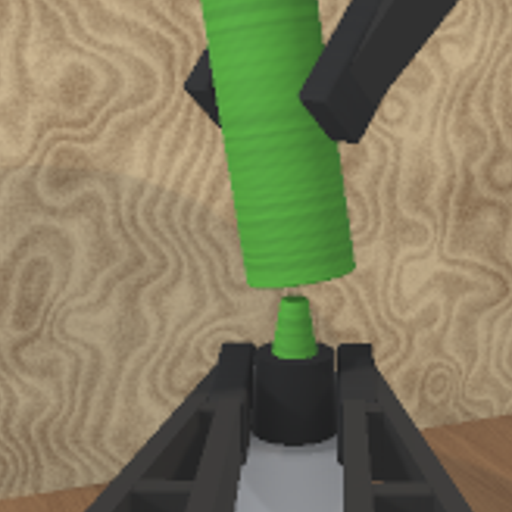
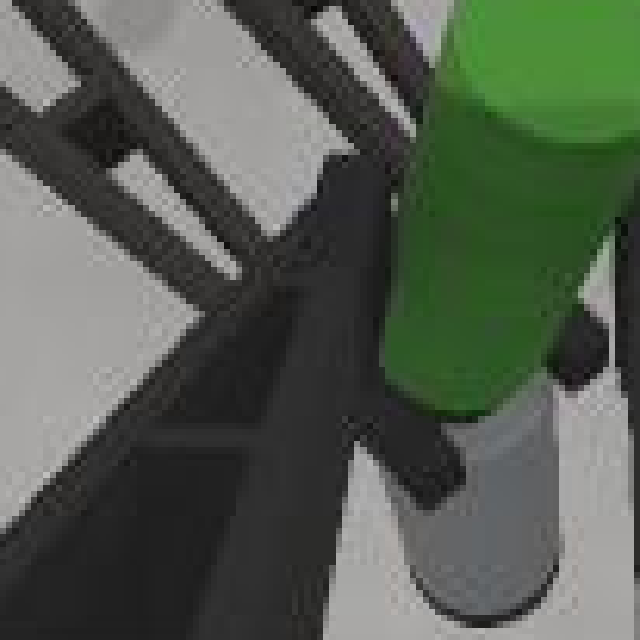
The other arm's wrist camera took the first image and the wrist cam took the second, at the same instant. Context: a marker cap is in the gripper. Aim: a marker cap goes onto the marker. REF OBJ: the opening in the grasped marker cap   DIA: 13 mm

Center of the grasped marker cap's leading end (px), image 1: (301, 277)
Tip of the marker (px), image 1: (294, 298)
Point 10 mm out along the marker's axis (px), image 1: (294, 226)
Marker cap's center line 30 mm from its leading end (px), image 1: (267, 56)
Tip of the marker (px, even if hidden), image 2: (441, 296)
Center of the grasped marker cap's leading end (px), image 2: (458, 325)
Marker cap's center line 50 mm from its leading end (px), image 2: (561, 66)
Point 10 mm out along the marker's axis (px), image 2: (434, 256)
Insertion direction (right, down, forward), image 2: [0.04, 0.35, 0.93]
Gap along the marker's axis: 2.1 mm
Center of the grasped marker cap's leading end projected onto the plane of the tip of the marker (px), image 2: (460, 333)
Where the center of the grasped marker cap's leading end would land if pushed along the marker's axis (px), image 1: (301, 291)
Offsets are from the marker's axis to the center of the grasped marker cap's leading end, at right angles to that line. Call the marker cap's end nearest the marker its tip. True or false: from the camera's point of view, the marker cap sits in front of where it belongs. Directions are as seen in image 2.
True
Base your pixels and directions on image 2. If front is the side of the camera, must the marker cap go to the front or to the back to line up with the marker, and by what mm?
To the back, 3.5 mm.
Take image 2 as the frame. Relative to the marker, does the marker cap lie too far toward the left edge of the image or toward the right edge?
It lies too far toward the right edge.
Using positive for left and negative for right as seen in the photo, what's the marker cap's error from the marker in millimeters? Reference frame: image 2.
-1.0 mm
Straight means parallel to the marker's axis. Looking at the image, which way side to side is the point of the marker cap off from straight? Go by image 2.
Left
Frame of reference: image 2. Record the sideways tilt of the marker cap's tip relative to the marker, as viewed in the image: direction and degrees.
Left, 10°
